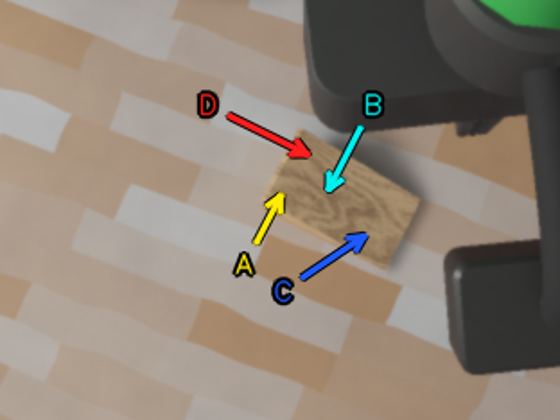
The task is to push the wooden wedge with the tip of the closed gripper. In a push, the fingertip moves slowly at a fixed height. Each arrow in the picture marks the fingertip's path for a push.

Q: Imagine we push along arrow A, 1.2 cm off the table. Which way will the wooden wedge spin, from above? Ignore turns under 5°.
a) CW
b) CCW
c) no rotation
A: a
